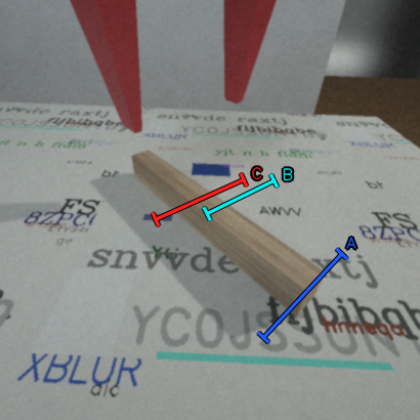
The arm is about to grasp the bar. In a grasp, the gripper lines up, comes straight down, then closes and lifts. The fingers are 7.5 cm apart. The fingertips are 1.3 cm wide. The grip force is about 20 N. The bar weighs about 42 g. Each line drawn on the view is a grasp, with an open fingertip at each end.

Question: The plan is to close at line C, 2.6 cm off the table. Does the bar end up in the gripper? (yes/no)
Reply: no
